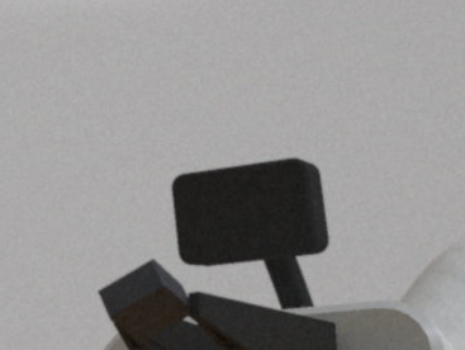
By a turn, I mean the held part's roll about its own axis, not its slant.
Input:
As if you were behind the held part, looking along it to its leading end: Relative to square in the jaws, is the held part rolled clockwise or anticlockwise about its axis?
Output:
clockwise
